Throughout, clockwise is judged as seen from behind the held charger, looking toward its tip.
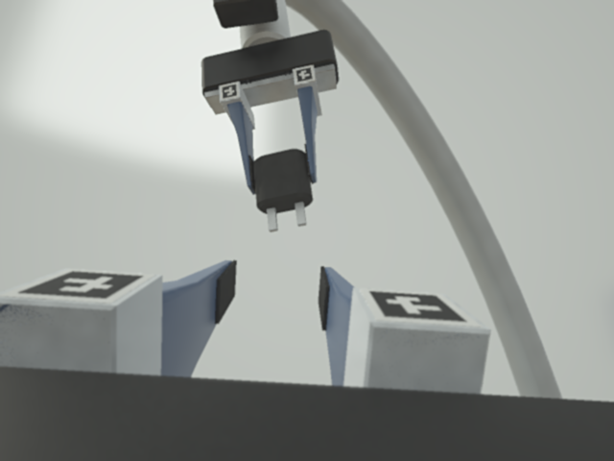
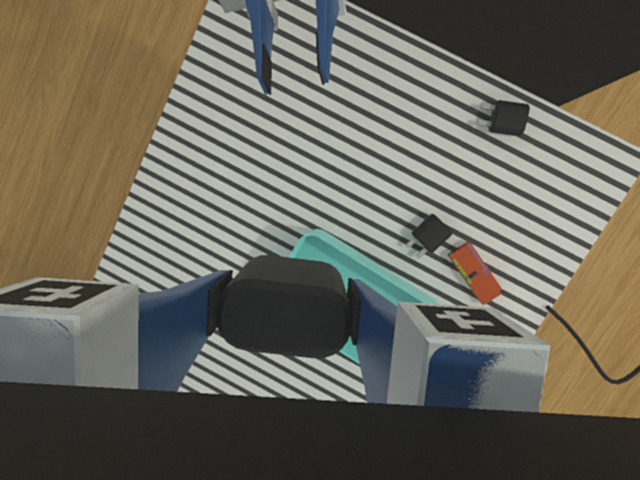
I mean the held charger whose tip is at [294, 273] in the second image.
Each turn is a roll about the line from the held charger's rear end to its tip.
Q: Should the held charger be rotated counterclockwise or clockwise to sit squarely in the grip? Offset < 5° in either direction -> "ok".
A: ok
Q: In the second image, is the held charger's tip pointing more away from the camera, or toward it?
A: Away
